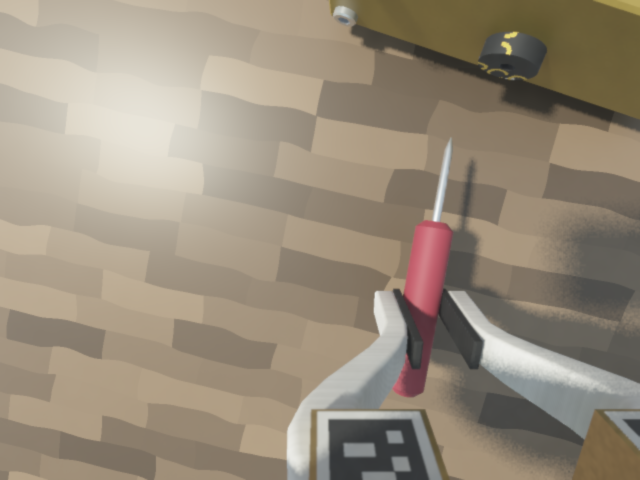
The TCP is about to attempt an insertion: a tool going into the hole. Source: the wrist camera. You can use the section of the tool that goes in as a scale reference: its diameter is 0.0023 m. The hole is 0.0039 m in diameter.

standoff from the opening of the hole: 19.0 mm

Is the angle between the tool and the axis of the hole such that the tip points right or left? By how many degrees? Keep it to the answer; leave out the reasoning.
left, 11 degrees

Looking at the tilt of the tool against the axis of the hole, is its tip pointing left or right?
left
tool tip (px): [451, 137]
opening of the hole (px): [507, 67]

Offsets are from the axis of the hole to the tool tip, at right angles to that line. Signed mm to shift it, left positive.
-6.6 mm

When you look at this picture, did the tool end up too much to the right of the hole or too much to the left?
left

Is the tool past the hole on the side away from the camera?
Yes
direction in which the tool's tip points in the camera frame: [0.17, -0.98, -0.02]
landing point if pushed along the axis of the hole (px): [478, 69]

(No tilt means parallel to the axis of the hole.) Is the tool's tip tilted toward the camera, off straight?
No.

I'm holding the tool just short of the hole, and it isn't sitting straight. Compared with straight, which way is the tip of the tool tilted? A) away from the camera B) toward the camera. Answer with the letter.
A
